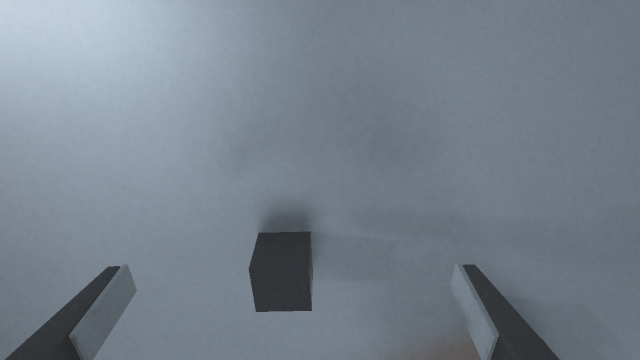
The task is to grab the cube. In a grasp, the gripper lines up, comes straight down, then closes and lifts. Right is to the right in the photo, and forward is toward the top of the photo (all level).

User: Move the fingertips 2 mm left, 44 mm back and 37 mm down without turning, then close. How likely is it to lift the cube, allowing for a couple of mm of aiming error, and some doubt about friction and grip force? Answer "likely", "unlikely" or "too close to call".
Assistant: likely
